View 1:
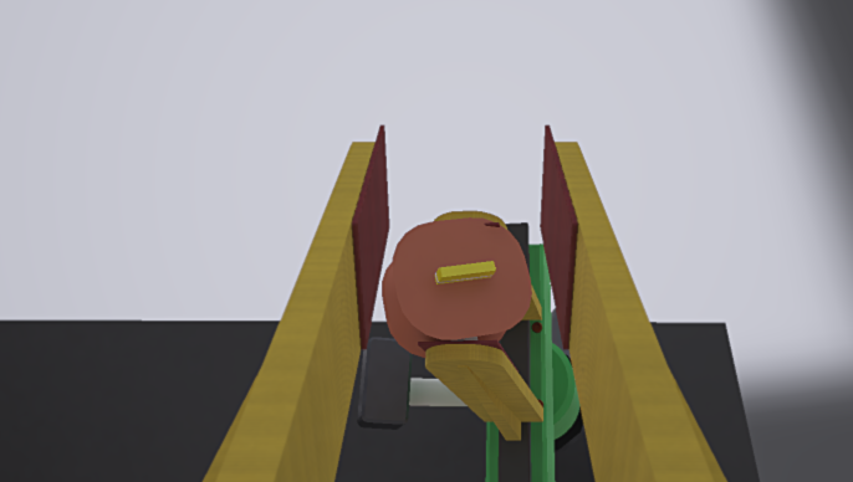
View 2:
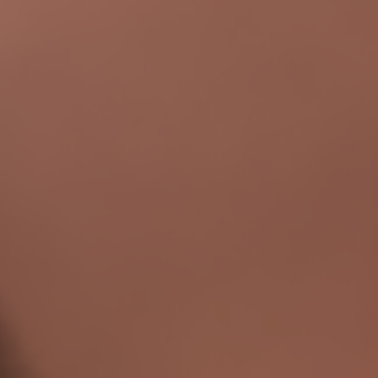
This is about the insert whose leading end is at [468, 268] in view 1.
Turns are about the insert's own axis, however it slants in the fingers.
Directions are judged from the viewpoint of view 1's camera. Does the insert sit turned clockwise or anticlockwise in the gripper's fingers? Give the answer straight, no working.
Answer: anticlockwise

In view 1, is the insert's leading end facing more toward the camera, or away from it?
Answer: toward
